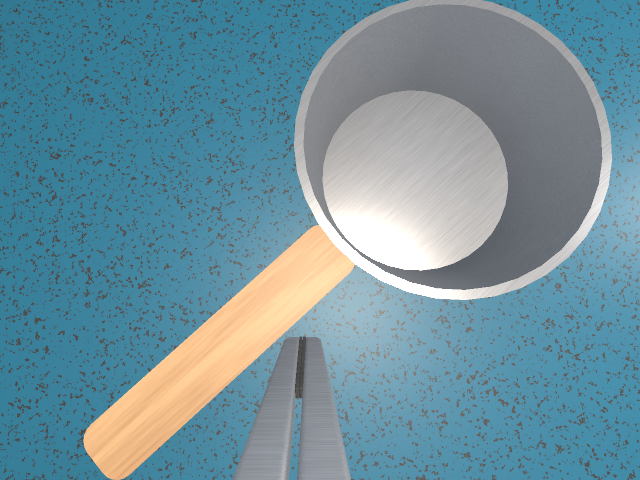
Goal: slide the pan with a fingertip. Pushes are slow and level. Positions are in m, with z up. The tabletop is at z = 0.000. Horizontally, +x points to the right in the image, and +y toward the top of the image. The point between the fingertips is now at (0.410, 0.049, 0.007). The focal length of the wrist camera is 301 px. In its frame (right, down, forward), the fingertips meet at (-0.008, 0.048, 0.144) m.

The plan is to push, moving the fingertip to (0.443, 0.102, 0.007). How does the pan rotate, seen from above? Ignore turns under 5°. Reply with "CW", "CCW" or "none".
none

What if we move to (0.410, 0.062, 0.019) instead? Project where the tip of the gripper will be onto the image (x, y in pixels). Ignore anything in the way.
(301, 317)

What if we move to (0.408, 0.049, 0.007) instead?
(297, 340)

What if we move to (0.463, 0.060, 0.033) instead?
(432, 327)
